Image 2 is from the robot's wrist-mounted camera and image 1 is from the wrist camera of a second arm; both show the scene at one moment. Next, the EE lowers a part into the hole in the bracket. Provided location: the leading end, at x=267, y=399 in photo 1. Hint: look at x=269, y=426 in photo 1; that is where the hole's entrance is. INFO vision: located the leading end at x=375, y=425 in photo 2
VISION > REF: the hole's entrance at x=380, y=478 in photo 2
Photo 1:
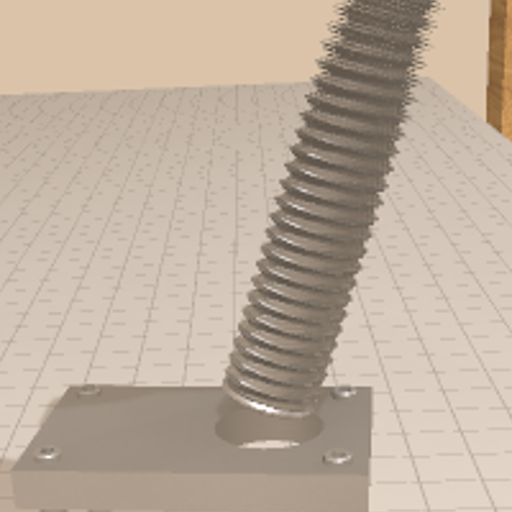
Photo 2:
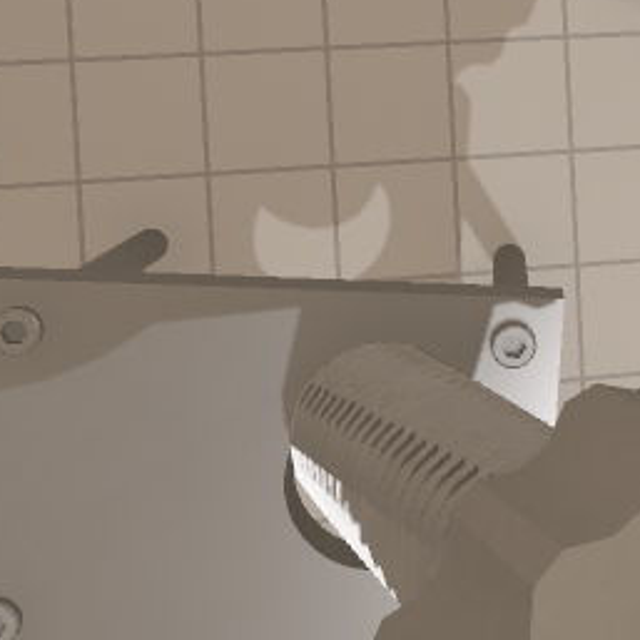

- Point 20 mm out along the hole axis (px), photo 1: x=265, y=327
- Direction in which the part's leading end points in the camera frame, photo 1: [-0.27, 0.90, 0.35]
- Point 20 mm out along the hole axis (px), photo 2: x=365, y=537
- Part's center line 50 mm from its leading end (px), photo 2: x=520, y=548
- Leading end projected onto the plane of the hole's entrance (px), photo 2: x=377, y=419
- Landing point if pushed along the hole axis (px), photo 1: x=268, y=412

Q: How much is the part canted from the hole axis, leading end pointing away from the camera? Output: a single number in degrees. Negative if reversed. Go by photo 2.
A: 6.6

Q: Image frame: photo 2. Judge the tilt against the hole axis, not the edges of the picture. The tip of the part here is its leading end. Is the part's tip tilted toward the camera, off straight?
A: No.

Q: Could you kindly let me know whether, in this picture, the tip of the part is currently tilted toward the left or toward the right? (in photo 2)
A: The tip is tilted toward the left.

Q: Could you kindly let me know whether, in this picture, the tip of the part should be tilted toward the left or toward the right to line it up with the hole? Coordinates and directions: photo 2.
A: The tip should be tilted toward the right.

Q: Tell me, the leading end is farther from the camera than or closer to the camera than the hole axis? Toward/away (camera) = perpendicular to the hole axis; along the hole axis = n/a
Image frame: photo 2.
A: Closer
